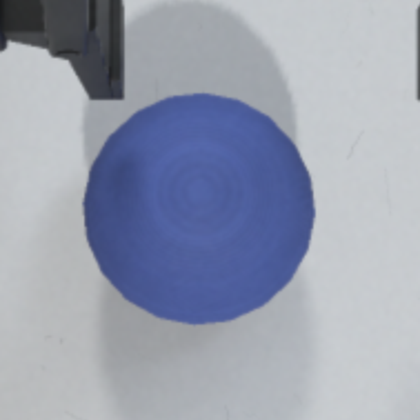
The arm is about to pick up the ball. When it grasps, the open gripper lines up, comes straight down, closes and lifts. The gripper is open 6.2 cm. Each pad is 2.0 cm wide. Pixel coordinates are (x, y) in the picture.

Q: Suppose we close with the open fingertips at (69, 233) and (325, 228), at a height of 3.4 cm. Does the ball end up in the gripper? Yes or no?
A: Yes
